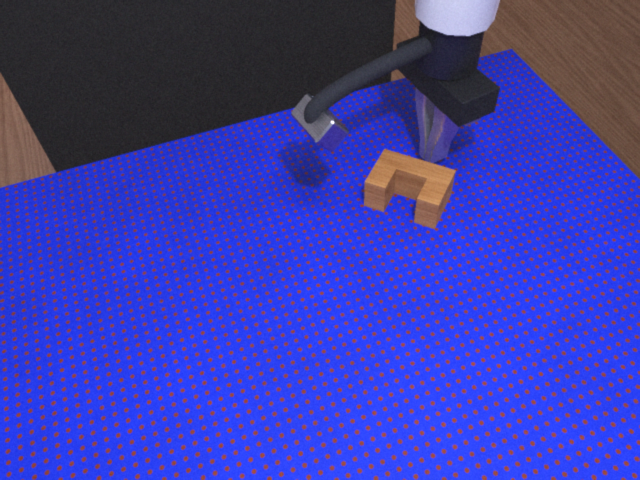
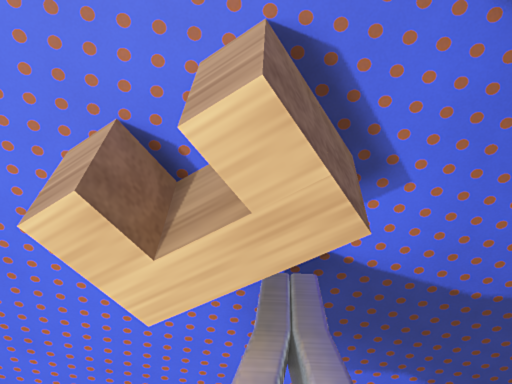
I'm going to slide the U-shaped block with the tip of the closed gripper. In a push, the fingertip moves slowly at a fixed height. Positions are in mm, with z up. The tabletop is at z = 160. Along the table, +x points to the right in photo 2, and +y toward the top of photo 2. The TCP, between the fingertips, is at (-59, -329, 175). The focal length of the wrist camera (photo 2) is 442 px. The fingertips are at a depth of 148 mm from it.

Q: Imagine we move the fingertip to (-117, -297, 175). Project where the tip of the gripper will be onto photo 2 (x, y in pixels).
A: (96, 221)

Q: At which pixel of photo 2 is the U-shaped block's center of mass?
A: (208, 195)

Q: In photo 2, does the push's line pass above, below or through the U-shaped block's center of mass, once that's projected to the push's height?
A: Below it

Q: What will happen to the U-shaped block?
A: It slides, and turns clockwise by about 40° (seen from above).

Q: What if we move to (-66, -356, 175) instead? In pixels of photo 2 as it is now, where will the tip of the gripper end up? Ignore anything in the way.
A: (267, 342)

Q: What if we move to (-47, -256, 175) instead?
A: (355, 94)
